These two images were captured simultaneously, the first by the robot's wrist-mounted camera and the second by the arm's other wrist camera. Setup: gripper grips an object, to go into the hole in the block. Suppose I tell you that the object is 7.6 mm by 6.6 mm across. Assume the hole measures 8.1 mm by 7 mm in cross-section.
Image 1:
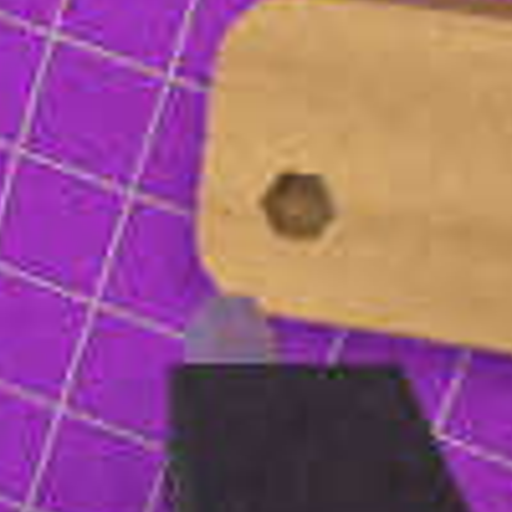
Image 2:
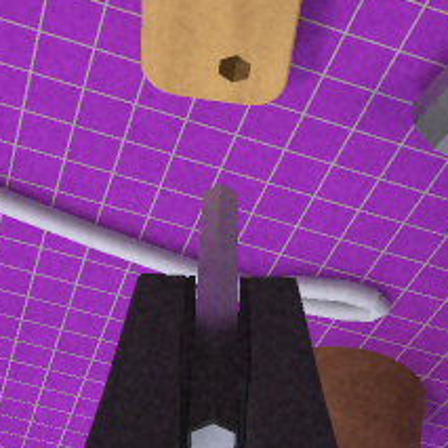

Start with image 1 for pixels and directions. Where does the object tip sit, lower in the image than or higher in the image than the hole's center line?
Lower

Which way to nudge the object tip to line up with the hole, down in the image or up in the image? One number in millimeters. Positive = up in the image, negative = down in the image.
+1.2

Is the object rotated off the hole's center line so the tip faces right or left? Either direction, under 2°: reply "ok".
Left

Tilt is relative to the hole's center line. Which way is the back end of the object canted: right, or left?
It's canted right.

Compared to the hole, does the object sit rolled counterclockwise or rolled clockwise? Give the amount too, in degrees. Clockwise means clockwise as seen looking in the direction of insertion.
4° counterclockwise

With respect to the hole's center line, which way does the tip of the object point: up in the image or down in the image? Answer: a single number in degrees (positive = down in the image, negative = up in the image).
-5

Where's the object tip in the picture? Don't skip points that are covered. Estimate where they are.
(227, 328)

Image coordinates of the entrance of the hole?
(298, 206)

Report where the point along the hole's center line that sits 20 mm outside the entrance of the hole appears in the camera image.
(265, 255)

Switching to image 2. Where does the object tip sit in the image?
(220, 199)

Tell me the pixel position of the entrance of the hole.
(234, 69)

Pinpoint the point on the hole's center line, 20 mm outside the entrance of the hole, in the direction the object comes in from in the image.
(225, 128)

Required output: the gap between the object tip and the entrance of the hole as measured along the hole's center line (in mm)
40.3

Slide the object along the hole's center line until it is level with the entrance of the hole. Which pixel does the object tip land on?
(239, 68)

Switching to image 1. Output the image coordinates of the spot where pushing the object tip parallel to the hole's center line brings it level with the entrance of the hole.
(300, 217)

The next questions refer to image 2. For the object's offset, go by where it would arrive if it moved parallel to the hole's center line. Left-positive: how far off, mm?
-1.1 mm

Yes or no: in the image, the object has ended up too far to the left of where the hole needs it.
No
